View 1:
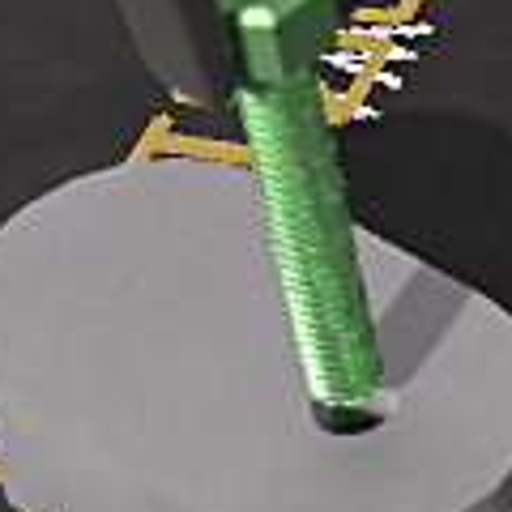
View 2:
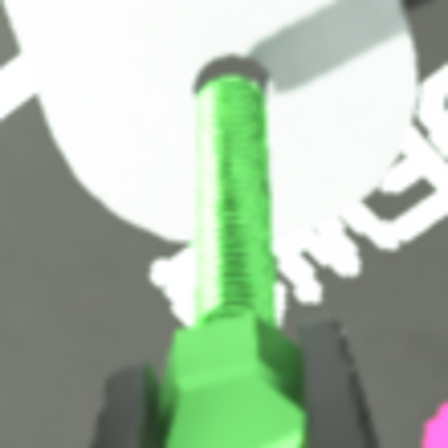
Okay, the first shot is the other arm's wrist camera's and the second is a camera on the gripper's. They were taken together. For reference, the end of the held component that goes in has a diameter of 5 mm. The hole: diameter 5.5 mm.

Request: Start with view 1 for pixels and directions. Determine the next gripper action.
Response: It's lined up and straight, so slide it straight in.
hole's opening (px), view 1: [352, 405]
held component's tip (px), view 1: [347, 381]
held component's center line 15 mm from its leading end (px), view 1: [306, 208]
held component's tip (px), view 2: [232, 107]
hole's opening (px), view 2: [232, 88]
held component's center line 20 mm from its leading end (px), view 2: [234, 287]
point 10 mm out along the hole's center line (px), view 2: [233, 171]
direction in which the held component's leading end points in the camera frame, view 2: [0.00, -0.33, 0.94]
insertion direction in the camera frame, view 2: [0.00, -0.34, 0.94]
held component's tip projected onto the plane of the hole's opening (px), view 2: [232, 89]
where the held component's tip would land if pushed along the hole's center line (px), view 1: [353, 405]
